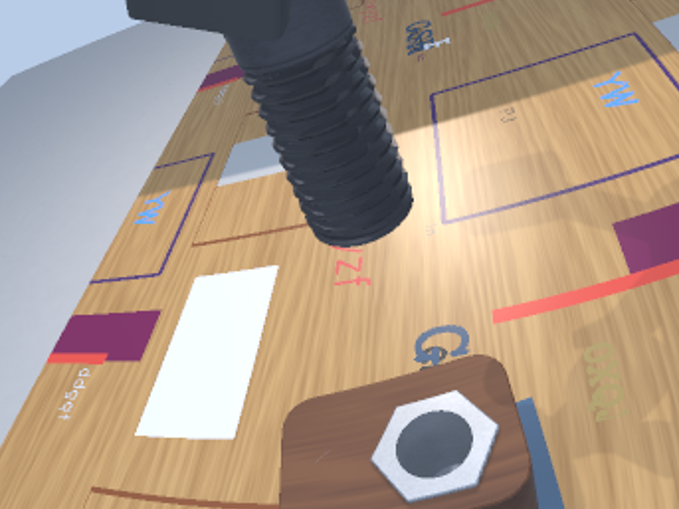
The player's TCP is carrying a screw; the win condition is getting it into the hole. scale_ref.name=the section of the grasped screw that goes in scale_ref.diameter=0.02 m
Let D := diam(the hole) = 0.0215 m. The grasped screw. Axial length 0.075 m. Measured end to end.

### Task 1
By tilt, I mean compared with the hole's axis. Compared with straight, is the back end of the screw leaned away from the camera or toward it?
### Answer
Away from the camera

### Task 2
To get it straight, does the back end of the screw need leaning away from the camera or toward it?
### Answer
Toward the camera

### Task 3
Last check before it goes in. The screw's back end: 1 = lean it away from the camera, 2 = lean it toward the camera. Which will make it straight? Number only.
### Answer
2

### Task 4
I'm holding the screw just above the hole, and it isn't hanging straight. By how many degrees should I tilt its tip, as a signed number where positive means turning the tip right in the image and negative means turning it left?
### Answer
2°

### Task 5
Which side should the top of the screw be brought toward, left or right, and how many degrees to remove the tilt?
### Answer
Left, 2°

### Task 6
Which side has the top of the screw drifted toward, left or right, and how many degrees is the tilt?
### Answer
Right, 2°

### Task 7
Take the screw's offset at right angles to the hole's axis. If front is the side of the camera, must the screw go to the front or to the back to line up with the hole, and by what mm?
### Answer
To the front, 3.6 mm.

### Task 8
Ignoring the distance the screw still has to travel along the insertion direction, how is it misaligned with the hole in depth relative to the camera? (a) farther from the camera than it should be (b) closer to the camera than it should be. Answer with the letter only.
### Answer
a

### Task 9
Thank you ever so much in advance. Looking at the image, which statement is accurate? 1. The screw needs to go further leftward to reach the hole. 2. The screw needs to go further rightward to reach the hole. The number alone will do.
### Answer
1

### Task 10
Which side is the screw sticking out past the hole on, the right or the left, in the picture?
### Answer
right

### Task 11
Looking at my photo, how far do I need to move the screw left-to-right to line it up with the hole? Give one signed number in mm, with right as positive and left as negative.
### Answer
-6.4 mm
